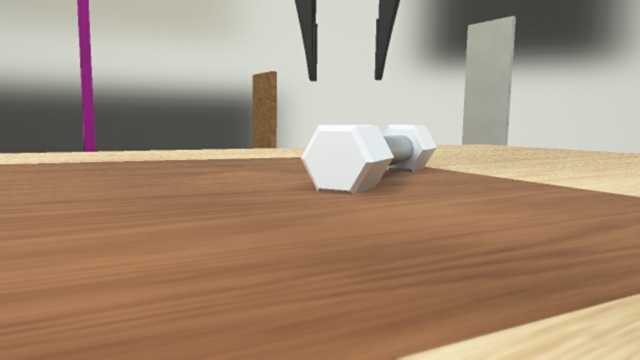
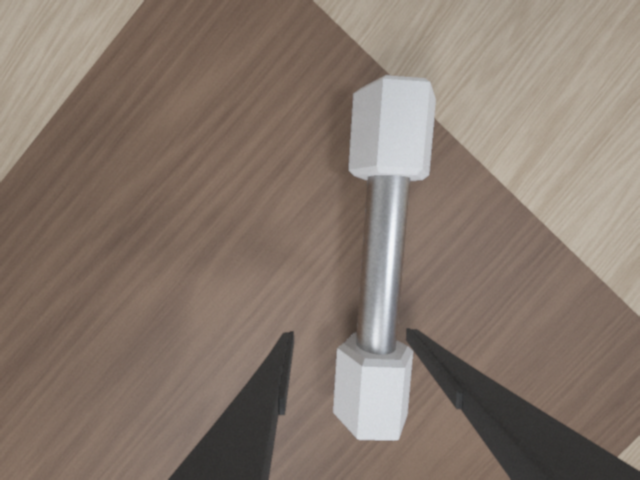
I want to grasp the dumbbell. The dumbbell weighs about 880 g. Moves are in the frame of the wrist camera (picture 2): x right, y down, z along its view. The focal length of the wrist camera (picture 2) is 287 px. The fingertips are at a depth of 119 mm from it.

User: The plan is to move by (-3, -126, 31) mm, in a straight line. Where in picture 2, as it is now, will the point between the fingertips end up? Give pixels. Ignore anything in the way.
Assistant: (337, 73)

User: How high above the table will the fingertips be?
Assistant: 29 mm

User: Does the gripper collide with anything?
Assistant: Yes

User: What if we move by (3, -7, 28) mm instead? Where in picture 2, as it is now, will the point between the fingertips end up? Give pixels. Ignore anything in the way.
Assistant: (350, 303)

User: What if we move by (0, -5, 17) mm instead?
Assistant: (346, 312)

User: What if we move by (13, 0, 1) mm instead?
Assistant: (380, 334)
